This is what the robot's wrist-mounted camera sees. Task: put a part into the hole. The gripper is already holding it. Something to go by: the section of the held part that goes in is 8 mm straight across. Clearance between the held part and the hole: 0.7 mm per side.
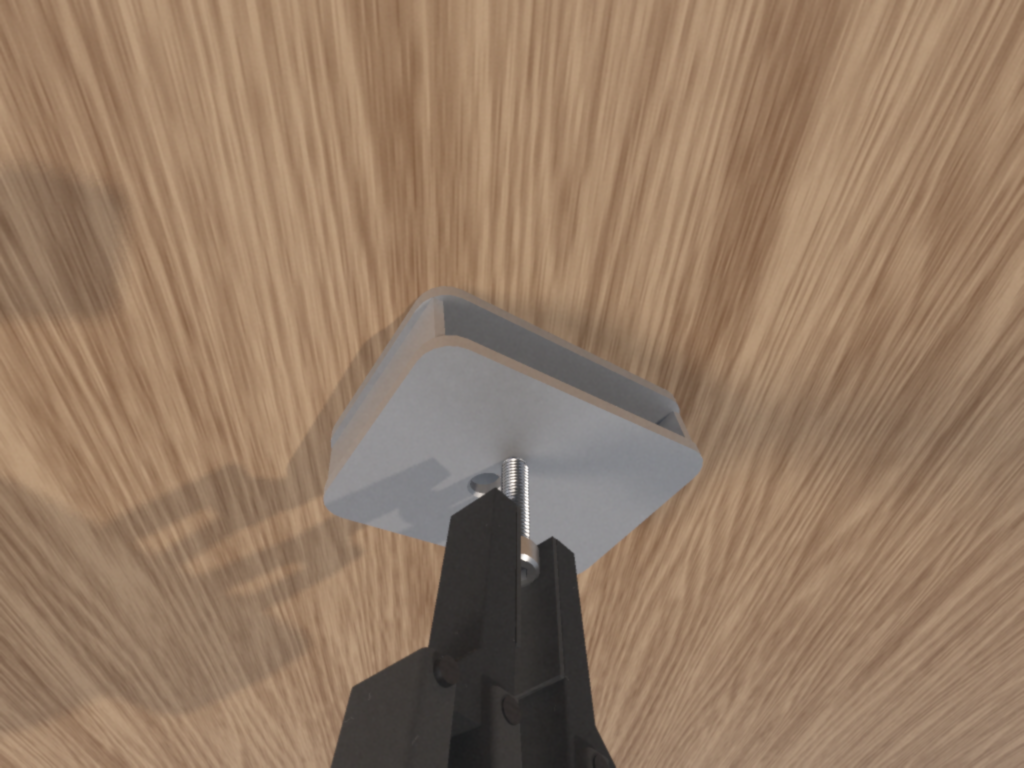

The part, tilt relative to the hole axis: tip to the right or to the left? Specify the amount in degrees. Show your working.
Tip at [514, 467]
10 mm back along its center line: [514, 490]
If it were straight, that would be at [519, 494]
The difference has a component of 4.2 px to the left
At about 3.62 px/mm, that's 4.2 / 3.62 = 1.2 mm
Its back end leans asin(1.2 / 10) = 7° that way, so its tip points to the right
Answer: right, 7°
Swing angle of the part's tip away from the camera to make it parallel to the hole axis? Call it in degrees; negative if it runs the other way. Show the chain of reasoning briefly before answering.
If it were straight, the part would be seen about 49° from end-on
It's seen about 41° from end-on
Its back end leans 49 - 41 = 8° nearer to the camera, so its tip points further from the camera
Answer: -8
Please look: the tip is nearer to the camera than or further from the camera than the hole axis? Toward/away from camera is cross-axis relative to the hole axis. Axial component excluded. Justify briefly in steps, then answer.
Tip at [514, 467], hole at [486, 485]
Gap along the axis ≈ 0.8 mm
Pushed straight in, it lands at [514, 464]
Its miss has a component of 16.4 px nearer to the camera
Scale that way ≈ 2.24 px/mm
Offset = 16.4 / 2.24 = 7.3 mm
Answer: nearer
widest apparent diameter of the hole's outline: 32 px
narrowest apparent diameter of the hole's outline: 21 px
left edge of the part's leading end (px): [501, 467]
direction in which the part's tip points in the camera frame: [0.01, -0.55, 0.84]
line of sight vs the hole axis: 50°
